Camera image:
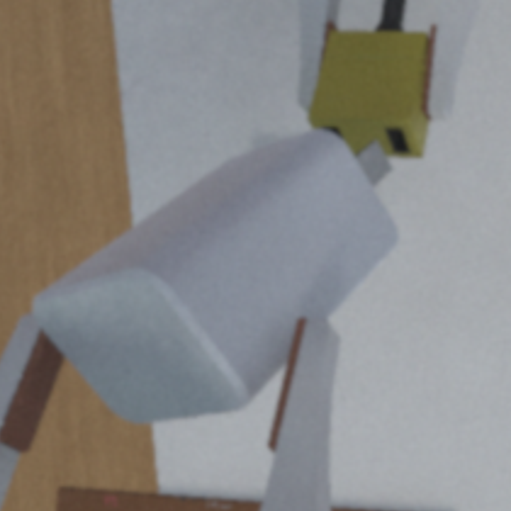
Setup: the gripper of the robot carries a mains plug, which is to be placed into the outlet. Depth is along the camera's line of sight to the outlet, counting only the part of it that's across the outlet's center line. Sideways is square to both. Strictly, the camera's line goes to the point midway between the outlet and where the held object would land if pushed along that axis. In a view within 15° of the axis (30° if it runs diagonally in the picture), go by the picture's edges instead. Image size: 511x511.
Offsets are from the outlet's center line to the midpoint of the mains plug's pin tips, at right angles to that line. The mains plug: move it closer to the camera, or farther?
Farther
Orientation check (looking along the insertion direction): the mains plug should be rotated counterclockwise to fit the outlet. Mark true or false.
False
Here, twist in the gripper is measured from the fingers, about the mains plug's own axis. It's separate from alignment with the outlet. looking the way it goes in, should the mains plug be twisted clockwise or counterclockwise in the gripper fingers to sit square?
clockwise
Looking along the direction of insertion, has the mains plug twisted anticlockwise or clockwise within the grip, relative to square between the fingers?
anticlockwise
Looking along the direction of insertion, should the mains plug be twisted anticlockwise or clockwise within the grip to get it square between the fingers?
clockwise
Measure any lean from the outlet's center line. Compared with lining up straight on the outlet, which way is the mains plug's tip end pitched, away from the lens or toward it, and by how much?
Away from the lens, 17°
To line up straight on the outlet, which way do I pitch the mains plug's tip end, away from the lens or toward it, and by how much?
Toward the lens, 17°
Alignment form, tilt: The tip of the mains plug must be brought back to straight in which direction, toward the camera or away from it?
The tip must be brought back 17° toward the camera.
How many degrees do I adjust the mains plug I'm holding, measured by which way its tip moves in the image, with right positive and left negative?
-24°
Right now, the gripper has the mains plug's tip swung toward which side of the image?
Right
